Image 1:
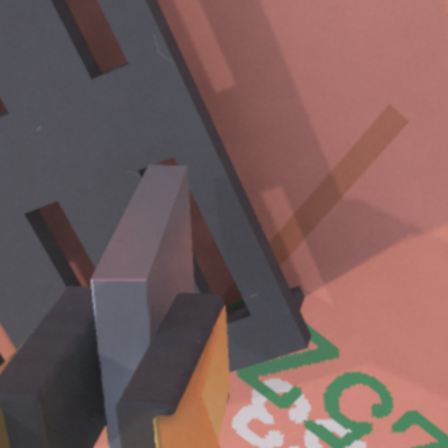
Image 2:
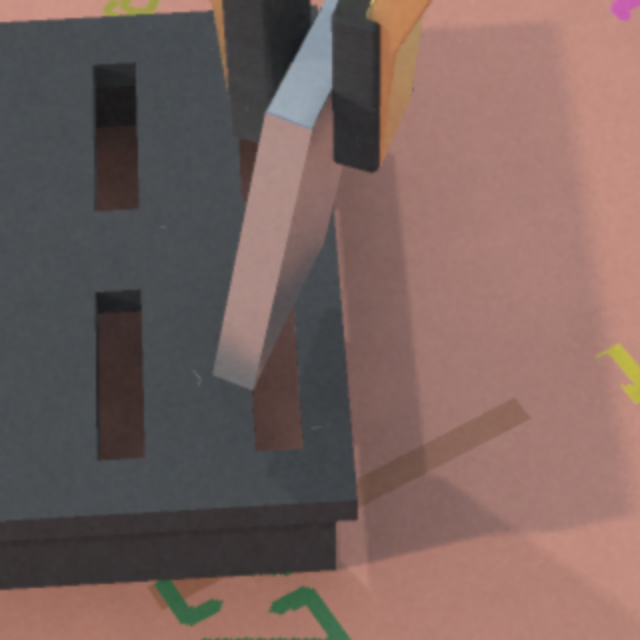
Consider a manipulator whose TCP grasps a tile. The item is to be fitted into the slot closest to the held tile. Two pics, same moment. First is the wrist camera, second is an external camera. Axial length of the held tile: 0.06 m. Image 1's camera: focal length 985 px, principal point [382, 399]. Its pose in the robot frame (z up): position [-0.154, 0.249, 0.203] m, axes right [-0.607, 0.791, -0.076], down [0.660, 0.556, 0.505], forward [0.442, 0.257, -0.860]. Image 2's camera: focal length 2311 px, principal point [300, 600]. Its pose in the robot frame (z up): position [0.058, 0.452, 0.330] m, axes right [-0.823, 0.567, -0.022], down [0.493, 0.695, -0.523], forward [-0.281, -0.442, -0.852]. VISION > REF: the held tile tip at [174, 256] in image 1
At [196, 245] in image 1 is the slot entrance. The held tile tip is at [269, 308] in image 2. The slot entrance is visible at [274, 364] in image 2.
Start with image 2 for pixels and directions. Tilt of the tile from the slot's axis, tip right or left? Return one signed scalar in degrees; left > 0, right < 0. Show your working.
Tip at [269, 308]
50 mm back along its center line: [319, 89]
If it were straight, that would be at [257, 88]
The difference has a component of 61.3 px right
At about 6.95 px/mm, that's 61.3 / 6.95 = 8.8 mm
Its back end leans asin(8.8 / 50) = 10° that way, so its tip points left
=> 10

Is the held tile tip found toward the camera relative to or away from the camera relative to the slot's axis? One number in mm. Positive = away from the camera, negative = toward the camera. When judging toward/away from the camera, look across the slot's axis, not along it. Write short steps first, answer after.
Image 2: tip at [269, 308], slot at [274, 364]
Image 1: tip at [174, 256], slot at [196, 245]
Let g be the gap along the axis, d the offset away from image 2's camera, and s the offset to the right in image 2
s ≈ -0.3 mm
In image 2 it looks 9.1 mm out along the axis: 0.61 g + 0.79 d = 9.1
In image 1 it looks 3.9 mm out along the axis: 0.44 g - 0.51 d - 0.74 s = 3.9
Solving: g = 11.5 mm, d = 2.7 mm
=> 2.7

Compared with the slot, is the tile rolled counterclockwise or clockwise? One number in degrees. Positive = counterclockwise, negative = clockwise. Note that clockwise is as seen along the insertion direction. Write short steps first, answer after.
Across its tip, its midline runs from [249, 300] to [289, 315]
Matched to the slot, that would run from [248, 306] to [290, 309]
So it's rolled about 23° clockwise
=> -23

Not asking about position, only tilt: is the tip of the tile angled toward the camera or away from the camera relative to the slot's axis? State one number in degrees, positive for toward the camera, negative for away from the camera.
0
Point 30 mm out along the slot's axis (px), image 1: [154, 311]
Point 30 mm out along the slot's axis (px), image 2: [268, 245]
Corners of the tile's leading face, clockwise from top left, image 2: [285, 229], [323, 243], [252, 391], [212, 375]
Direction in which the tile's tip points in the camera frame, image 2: [-0.15, 0.52, 0.84]
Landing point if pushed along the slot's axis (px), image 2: [271, 351]
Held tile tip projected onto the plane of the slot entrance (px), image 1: [189, 234]

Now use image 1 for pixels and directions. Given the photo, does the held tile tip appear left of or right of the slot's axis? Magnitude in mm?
Left, 1.3 mm

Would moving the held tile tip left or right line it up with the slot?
Right
